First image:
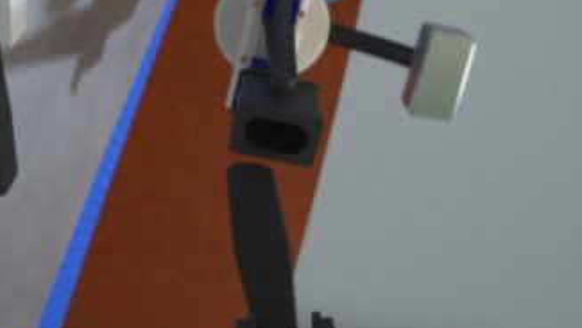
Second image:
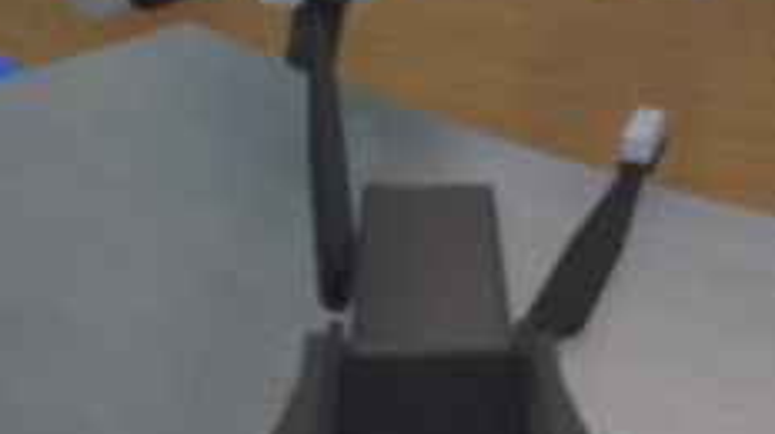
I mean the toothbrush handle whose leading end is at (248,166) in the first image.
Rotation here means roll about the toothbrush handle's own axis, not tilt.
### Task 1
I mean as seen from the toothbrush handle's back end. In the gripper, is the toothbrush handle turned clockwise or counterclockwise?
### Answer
Clockwise

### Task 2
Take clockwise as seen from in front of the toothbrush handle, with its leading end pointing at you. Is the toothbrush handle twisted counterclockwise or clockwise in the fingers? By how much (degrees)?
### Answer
Counterclockwise, 9°

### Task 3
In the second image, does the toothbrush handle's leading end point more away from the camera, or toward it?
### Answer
Toward

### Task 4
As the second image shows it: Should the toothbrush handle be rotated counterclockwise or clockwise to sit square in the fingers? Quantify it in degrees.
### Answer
Clockwise, 9°
